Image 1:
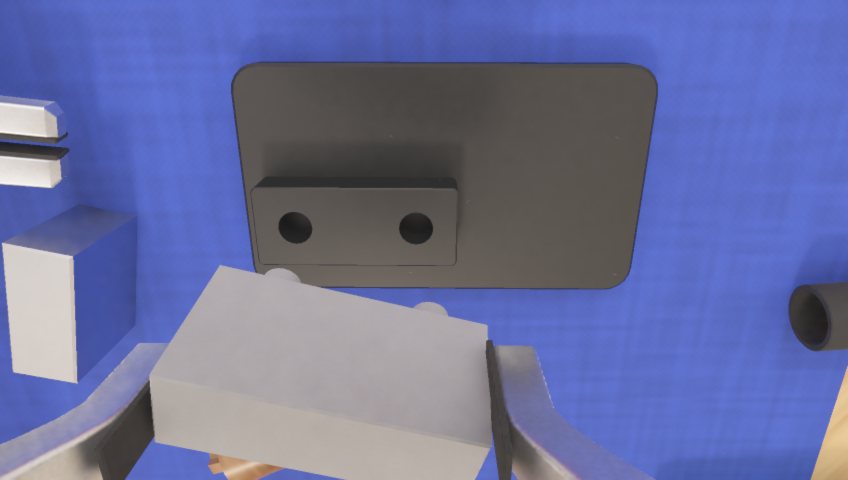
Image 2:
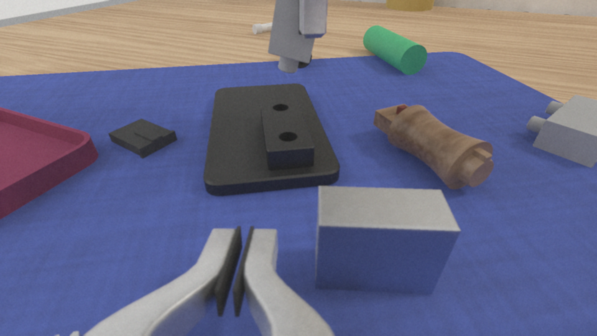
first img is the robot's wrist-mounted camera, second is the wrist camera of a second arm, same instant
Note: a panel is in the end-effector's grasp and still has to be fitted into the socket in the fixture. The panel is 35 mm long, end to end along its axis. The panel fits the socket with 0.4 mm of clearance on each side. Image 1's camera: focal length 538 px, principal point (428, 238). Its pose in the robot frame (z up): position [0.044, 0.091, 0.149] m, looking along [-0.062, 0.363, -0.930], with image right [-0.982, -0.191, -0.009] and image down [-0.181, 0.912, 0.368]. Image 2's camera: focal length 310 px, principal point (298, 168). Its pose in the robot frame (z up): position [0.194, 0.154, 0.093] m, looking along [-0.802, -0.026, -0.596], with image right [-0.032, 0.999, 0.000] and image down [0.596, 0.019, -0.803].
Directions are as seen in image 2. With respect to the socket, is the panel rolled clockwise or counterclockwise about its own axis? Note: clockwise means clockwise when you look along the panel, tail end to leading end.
Clockwise
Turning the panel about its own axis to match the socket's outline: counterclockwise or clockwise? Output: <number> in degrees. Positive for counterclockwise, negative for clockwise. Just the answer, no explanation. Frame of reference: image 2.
14
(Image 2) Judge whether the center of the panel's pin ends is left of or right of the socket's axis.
Right
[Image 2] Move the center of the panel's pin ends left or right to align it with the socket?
Left
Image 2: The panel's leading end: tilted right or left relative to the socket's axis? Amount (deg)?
12 degrees left
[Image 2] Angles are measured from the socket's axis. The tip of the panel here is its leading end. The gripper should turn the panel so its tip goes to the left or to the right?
So the tip goes to the right.
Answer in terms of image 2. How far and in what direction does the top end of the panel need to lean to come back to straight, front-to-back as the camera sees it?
2° away from the camera
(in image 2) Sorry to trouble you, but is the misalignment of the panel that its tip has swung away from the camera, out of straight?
Yes
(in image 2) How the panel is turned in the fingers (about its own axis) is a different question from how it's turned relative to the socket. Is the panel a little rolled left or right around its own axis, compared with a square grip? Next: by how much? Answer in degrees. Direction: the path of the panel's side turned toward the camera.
14 degrees left
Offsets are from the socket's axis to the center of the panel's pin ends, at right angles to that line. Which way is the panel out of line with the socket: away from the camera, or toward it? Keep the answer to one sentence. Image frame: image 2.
It is out of line away from the camera.
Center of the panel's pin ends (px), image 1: (357, 298)
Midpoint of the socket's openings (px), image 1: (355, 228)
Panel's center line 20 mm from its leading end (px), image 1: (337, 370)
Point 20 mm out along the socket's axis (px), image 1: (343, 259)
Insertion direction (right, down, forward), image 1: [0.01, -0.37, 0.93]
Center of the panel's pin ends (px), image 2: (291, 58)
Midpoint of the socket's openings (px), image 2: (284, 120)
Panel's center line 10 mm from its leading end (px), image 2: (295, 36)
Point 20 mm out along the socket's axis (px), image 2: (282, 82)
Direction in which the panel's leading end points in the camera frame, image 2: [-0.21, 0.77, 0.60]
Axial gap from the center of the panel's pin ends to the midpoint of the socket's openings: 29.6 mm
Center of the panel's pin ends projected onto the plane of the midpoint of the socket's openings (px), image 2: (291, 116)
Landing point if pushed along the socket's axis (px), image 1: (372, 244)
